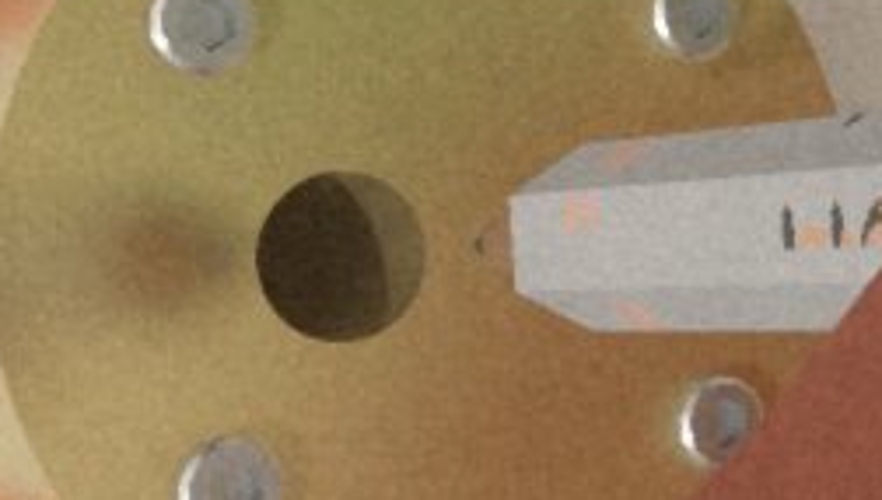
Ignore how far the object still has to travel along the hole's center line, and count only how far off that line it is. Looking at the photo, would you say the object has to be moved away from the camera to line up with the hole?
No
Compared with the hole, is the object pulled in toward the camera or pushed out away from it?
Pushed out
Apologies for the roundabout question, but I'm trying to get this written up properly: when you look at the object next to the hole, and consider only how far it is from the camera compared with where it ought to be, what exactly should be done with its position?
Move it closer to the camera
